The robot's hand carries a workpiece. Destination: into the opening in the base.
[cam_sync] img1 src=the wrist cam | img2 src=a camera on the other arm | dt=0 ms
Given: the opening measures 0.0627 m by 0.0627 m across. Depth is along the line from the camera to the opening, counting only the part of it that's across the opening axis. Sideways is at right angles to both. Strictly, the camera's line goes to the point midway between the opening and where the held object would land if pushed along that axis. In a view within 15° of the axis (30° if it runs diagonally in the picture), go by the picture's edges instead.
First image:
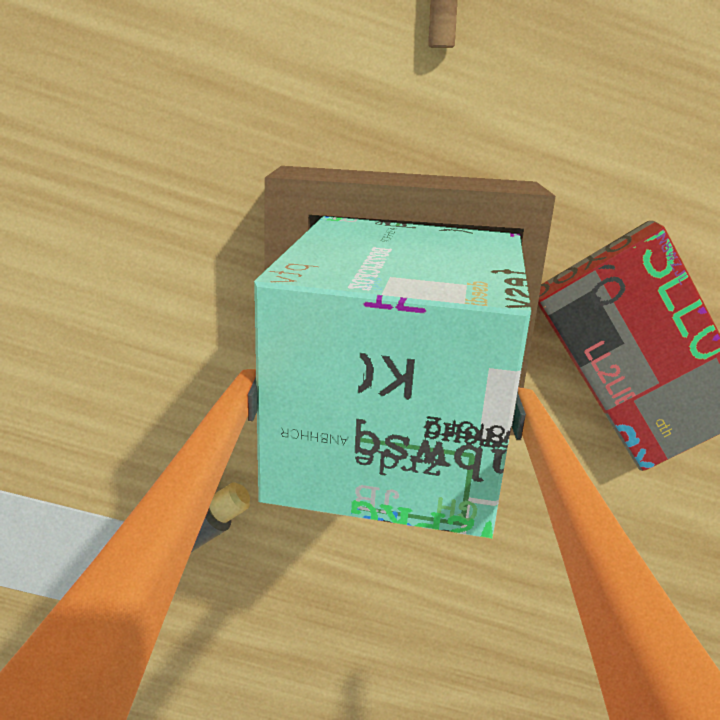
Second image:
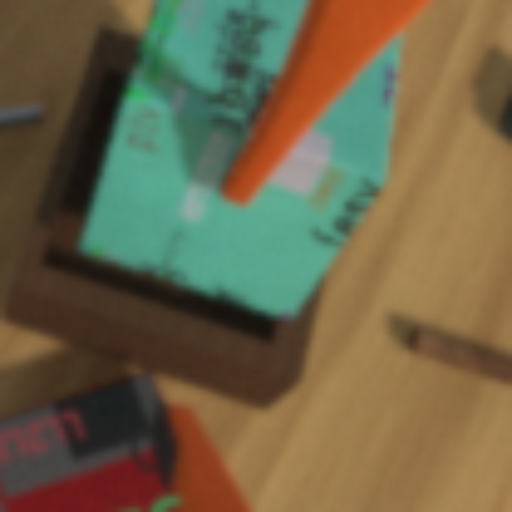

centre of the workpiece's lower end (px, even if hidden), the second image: [208, 197]
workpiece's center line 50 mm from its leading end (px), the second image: [262, 77]
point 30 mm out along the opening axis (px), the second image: [216, 145]
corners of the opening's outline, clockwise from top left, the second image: [105, 66], [318, 141], [272, 344], [40, 264]
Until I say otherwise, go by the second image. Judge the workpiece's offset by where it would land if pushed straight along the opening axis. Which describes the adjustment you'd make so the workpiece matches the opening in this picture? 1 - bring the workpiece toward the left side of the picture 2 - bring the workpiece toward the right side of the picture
1
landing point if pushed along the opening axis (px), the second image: [202, 207]
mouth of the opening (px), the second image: [187, 198]
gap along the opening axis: 6 mm
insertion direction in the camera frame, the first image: [0.06, -0.39, 0.92]
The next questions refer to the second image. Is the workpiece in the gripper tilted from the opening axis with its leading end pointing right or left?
right
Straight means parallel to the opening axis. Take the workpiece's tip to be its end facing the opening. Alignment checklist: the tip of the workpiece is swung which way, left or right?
right
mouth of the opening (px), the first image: [406, 323]
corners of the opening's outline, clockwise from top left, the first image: [308, 214], [524, 228], [495, 420], [303, 406]
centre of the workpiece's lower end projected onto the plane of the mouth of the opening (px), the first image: [411, 309]
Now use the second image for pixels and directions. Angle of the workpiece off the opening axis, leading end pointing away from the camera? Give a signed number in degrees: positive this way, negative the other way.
-6
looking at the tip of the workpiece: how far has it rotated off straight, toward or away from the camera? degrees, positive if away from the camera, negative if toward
-6°
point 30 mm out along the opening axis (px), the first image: [408, 360]
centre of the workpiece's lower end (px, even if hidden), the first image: [411, 316]
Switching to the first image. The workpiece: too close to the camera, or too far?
Too close
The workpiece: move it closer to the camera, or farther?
Farther
